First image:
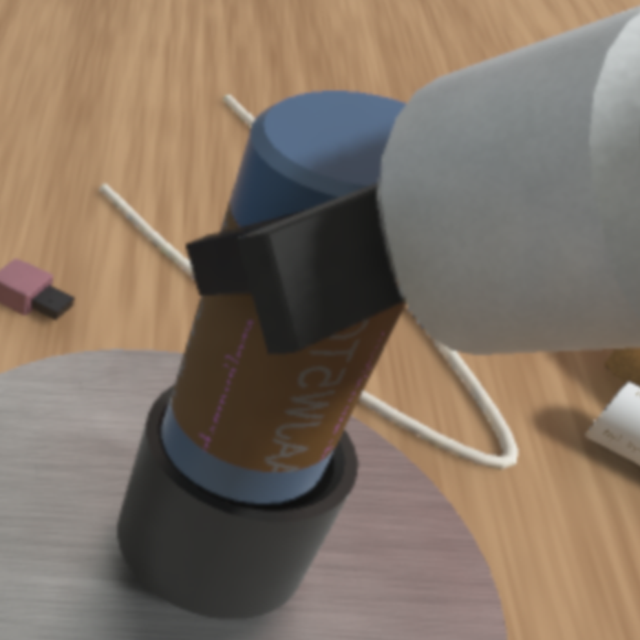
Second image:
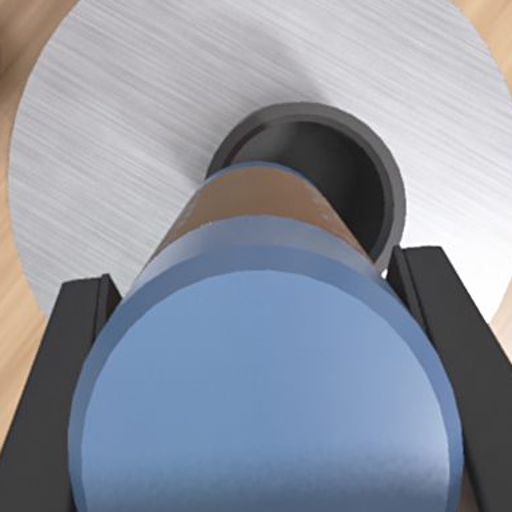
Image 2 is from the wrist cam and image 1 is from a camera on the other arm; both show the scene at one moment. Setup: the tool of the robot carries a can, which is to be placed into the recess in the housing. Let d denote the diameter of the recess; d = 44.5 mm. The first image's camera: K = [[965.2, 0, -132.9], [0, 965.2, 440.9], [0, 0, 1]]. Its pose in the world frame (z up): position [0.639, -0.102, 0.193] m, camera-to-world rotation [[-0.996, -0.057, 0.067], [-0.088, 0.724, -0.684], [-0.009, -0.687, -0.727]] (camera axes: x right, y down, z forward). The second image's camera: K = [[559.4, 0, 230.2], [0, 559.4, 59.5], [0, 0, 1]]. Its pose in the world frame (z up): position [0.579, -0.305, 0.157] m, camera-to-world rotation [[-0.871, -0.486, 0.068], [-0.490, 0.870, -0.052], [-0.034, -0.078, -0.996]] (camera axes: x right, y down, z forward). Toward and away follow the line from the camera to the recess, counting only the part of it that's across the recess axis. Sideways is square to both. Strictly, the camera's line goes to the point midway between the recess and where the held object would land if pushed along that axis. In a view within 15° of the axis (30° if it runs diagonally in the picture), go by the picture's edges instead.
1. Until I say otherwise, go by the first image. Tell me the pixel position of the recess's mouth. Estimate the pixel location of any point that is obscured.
(249, 442)
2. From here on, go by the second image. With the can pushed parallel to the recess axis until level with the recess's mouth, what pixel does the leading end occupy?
(256, 230)
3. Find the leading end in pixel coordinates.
(257, 240)
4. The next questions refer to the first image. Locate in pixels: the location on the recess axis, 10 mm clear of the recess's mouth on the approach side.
(260, 415)
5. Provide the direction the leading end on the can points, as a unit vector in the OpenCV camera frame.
[0.02, 0.68, 0.73]
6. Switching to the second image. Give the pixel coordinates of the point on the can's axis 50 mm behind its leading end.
(259, 315)
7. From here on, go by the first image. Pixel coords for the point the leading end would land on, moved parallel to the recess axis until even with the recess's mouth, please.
(229, 474)
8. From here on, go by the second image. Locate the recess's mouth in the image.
(303, 204)
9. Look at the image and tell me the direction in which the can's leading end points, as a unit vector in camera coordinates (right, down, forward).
[0.04, 0.08, 1.00]
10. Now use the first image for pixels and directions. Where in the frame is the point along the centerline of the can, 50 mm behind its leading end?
(301, 290)
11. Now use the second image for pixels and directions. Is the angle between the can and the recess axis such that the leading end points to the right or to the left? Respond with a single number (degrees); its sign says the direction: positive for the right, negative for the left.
0
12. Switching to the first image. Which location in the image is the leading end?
(240, 447)
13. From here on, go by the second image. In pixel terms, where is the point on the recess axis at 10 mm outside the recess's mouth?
(307, 211)
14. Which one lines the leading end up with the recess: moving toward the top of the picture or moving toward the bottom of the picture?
up
